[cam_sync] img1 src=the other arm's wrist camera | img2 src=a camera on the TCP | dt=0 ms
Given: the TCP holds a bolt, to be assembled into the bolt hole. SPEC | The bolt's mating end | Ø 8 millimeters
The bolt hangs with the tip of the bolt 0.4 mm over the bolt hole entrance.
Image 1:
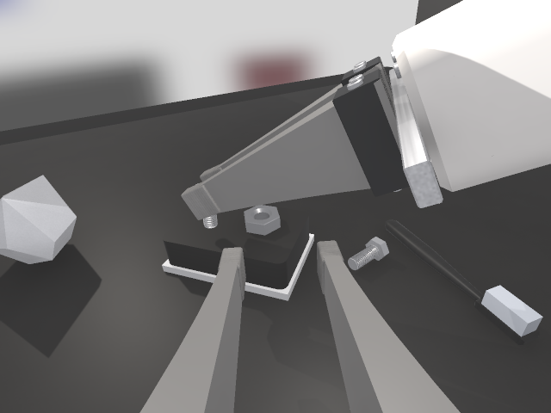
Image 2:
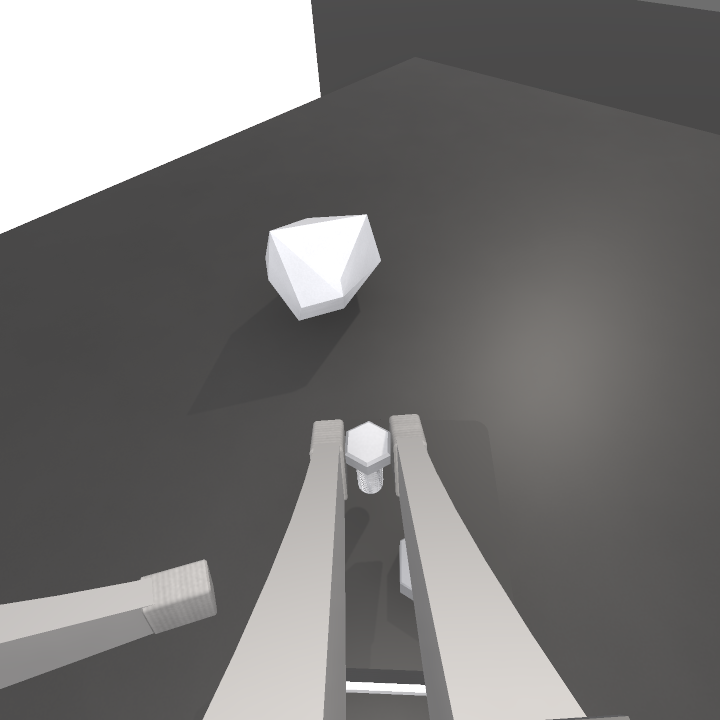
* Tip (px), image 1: (210, 224)
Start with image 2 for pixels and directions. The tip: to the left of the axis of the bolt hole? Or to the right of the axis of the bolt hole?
Left
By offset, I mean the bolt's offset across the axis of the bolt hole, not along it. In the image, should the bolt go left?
No
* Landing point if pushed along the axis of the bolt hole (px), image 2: (370, 483)
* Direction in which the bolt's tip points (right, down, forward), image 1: [0.00, 0.85, 0.53]
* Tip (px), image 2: (370, 482)
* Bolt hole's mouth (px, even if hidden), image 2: (436, 561)
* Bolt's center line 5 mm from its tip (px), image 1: (210, 217)
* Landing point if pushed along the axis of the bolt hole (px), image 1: (211, 225)
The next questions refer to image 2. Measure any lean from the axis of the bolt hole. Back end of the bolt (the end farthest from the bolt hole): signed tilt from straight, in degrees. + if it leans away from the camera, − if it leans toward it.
-3°
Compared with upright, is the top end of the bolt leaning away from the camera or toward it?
toward
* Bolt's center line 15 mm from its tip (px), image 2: (369, 460)
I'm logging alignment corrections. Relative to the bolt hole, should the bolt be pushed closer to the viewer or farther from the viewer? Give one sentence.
It should be pushed closer to the viewer.
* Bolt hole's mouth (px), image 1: (261, 213)
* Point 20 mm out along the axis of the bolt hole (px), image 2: (441, 532)
